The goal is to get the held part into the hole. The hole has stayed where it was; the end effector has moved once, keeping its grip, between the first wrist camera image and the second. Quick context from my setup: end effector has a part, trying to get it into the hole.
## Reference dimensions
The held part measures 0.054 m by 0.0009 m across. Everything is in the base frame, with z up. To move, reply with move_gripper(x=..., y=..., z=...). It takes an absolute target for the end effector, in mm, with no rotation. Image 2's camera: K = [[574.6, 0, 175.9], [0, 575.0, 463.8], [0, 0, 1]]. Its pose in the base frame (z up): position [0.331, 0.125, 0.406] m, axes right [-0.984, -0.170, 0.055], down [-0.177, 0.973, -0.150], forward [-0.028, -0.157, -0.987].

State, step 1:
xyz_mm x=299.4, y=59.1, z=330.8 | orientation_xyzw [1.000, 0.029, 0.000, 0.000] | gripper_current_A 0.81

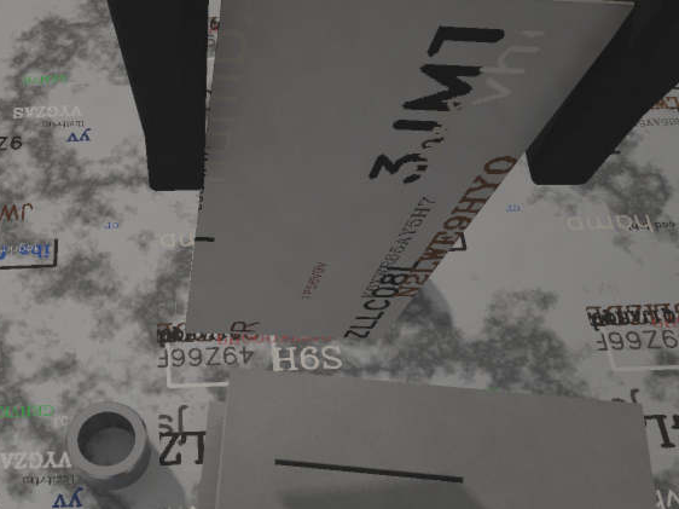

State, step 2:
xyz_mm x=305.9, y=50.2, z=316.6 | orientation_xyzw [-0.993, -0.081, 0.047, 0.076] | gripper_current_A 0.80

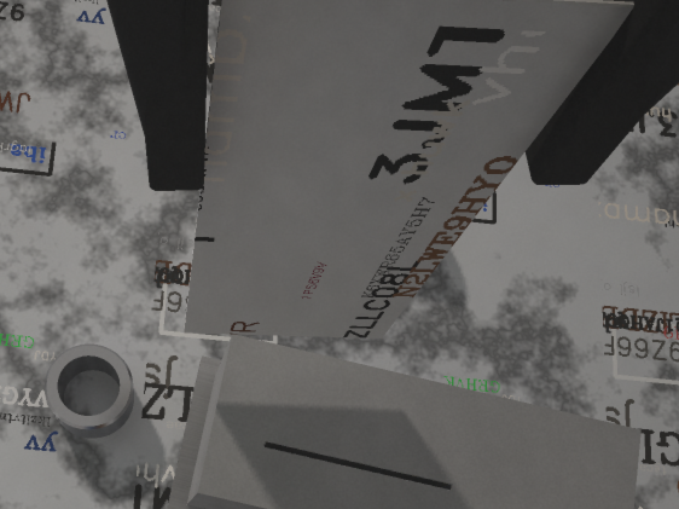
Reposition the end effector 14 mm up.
move_gripper(x=305.9, y=50.2, z=330.6)
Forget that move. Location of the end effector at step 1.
x=299.4, y=59.1, z=330.8
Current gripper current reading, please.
0.80 A
